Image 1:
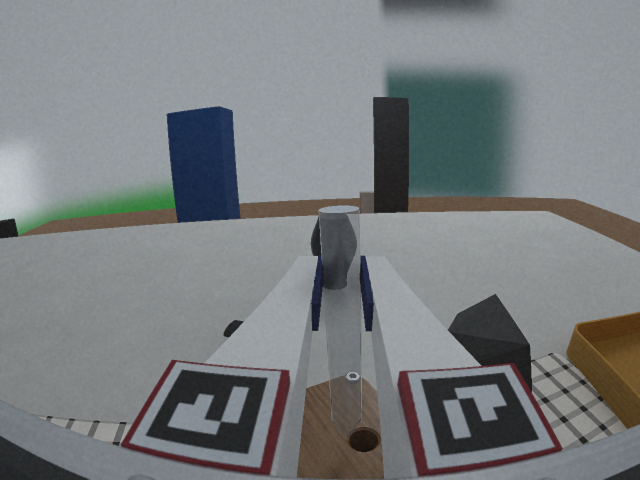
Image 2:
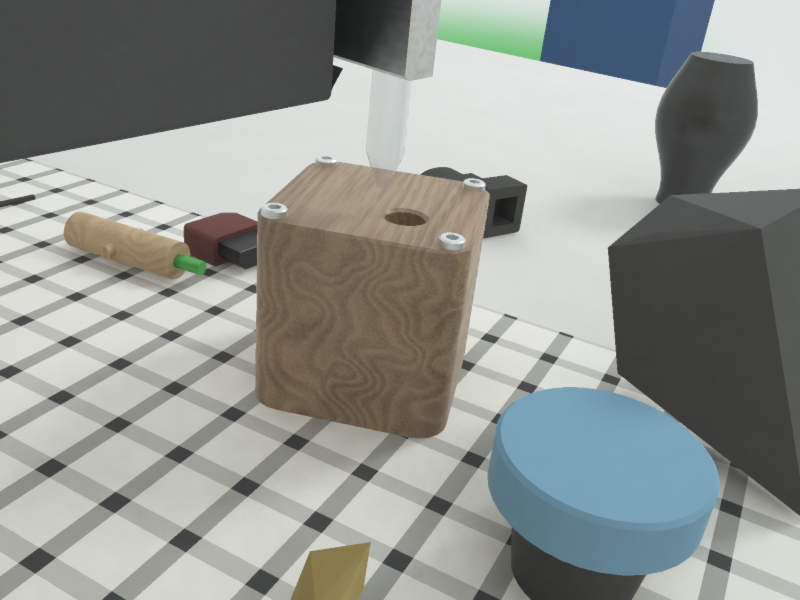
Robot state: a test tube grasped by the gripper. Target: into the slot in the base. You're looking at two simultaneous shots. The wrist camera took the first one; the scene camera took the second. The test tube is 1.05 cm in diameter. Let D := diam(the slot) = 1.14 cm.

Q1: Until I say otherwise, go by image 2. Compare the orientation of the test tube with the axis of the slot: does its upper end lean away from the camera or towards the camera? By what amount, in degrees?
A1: away, 3°
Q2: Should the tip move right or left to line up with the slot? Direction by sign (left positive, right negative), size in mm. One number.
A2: -7
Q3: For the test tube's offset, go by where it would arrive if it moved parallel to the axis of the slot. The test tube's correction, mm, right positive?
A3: 7 mm
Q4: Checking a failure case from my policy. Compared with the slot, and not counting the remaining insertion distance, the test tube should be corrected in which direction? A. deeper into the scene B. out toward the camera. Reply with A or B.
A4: B
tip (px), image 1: [346, 434]
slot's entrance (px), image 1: [363, 439]
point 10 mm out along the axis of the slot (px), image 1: [364, 422]
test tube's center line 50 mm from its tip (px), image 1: [343, 316]
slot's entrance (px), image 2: [405, 216]
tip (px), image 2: [381, 186]
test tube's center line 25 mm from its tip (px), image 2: [390, 93]
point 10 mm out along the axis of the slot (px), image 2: [408, 182]
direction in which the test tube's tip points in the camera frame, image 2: [-0.10, 0.90, 0.42]
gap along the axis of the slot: 7 mm
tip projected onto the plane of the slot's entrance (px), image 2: [379, 212]
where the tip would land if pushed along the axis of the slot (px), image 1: [346, 446]
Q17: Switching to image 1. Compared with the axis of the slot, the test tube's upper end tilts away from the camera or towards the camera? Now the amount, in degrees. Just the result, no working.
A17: away, 2°
